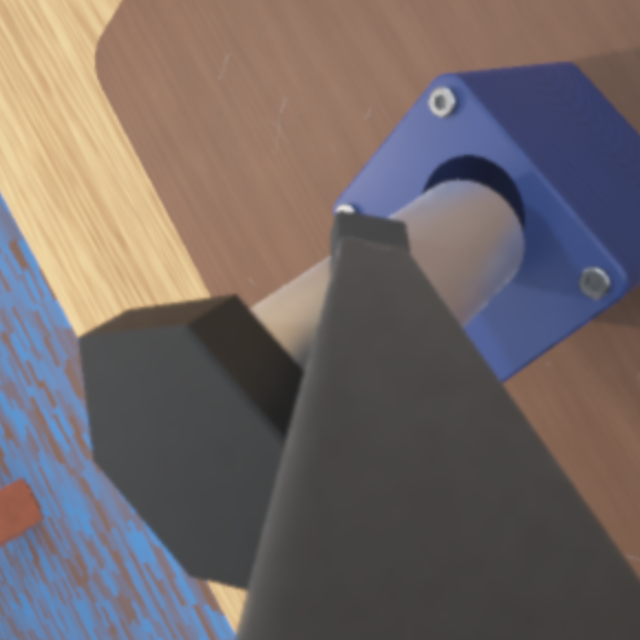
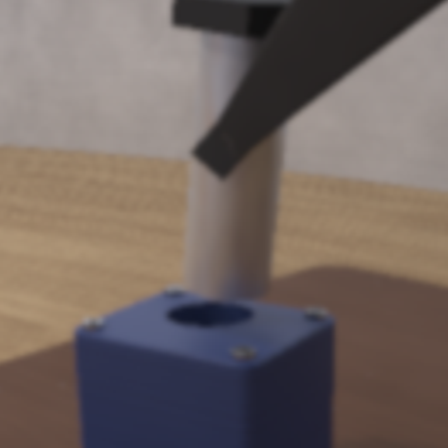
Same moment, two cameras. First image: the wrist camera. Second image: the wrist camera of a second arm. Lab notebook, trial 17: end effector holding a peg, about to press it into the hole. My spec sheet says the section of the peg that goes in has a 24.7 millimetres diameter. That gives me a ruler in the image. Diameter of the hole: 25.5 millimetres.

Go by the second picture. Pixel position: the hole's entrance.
(209, 314)
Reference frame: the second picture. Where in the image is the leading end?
(226, 284)
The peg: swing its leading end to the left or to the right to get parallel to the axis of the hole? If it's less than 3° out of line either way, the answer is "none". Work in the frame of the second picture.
right
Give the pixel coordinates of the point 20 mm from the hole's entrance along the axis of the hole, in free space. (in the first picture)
(419, 233)
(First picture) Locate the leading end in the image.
(465, 238)
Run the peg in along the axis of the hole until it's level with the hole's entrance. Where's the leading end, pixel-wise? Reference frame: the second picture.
(226, 315)
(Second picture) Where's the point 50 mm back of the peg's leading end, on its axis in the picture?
(241, 109)
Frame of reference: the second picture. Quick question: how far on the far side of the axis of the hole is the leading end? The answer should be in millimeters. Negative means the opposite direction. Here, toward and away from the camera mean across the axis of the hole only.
-2
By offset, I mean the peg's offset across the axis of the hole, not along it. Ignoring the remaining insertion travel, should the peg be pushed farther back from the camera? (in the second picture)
Yes.
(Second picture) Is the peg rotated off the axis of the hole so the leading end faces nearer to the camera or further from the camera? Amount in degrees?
further, 7°
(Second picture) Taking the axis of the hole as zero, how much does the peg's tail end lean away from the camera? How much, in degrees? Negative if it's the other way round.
-7
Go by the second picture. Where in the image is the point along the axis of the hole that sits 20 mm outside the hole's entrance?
(207, 245)
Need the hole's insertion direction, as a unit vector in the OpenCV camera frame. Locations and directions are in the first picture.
[0.64, -0.27, 0.72]
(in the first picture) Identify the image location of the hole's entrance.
(470, 213)
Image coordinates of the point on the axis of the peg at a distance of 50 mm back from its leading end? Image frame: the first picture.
(327, 352)
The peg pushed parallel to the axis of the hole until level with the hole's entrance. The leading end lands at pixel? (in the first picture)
(487, 229)
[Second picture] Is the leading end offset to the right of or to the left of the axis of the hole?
right
